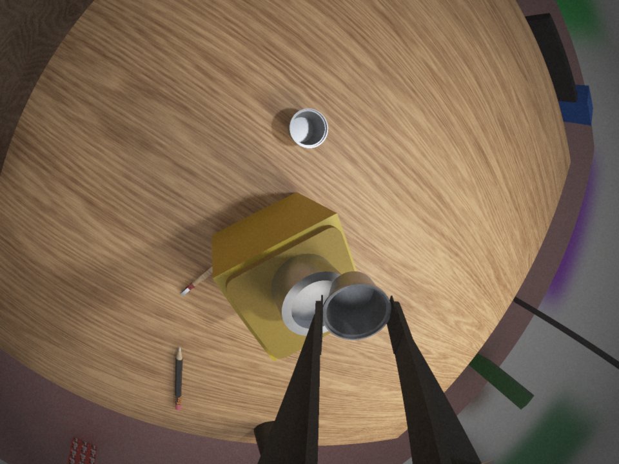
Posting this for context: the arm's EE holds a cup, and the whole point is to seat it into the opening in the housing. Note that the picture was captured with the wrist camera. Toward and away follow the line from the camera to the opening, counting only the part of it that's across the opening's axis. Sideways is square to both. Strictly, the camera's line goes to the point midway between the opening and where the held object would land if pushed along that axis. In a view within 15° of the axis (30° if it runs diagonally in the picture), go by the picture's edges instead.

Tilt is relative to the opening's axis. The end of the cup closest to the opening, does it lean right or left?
It leans right.
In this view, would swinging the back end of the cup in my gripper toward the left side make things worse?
Yes
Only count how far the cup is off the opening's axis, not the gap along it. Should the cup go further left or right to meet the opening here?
left
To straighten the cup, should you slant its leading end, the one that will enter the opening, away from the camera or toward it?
toward
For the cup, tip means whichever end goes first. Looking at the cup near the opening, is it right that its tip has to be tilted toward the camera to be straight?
Yes
